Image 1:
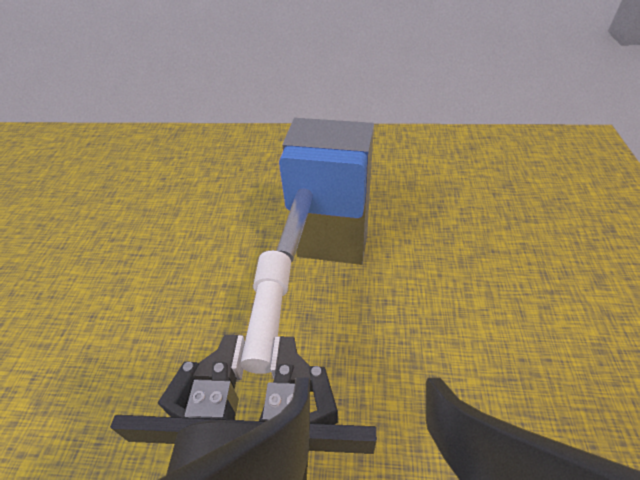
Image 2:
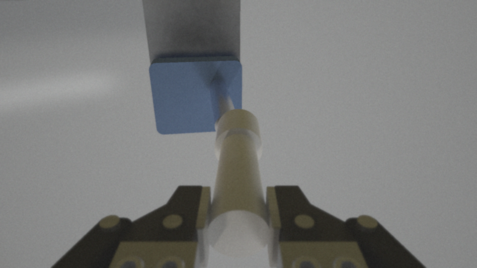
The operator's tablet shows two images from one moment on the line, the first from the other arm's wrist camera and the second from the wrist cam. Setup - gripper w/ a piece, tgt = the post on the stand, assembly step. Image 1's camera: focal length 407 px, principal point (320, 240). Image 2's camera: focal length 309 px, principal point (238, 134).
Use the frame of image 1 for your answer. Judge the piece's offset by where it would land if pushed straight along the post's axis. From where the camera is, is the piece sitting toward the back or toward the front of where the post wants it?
back
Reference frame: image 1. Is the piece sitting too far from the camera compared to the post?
Yes
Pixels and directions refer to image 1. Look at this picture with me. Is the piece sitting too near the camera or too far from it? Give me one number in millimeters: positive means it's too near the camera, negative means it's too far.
-1.7 mm
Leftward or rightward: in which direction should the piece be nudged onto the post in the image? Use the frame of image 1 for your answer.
Rightward
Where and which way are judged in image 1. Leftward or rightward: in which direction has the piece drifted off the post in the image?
Leftward
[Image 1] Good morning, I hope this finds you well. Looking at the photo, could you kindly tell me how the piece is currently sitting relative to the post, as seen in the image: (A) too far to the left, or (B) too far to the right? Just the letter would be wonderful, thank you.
A
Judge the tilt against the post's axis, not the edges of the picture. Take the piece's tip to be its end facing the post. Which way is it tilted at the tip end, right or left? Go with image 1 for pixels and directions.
left
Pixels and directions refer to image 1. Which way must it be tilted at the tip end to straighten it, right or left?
right
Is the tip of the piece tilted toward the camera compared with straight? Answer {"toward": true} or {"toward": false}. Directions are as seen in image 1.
{"toward": false}
